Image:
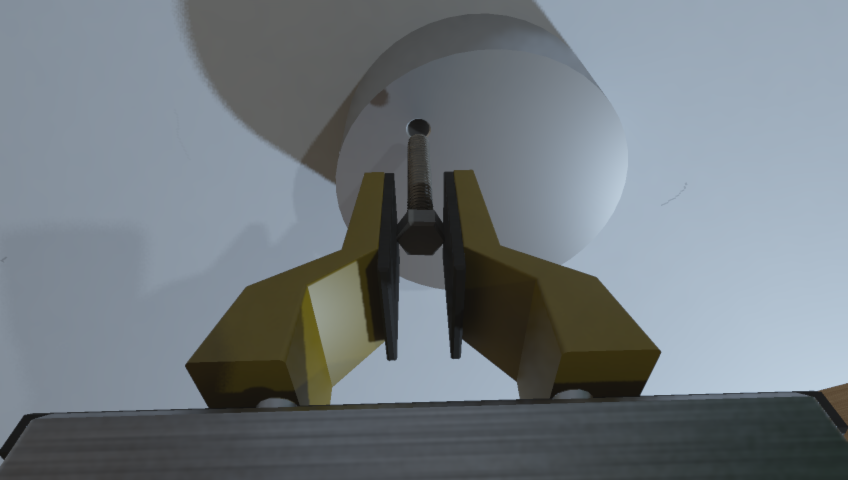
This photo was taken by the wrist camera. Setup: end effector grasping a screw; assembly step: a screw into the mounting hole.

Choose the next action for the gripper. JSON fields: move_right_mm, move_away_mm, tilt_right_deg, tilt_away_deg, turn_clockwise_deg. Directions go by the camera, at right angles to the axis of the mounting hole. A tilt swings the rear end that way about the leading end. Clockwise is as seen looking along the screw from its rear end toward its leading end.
{"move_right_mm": 0.1, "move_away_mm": -0.1, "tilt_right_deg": 0, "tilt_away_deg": 0, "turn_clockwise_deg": 0}
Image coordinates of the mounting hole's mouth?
(418, 129)
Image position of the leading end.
(418, 142)
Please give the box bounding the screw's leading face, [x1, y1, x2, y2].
[408, 133, 429, 152]
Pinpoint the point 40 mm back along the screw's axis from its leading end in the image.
(421, 240)
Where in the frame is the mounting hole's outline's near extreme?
(418, 119)
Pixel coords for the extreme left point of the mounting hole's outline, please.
(407, 129)
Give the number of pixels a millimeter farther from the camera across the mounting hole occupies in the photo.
3.2
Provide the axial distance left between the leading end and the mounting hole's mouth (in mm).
7.2 mm
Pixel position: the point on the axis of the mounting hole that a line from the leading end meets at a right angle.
(418, 142)
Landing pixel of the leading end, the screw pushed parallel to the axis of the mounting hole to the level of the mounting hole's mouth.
(418, 129)
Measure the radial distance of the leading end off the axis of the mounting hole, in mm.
0.1 mm
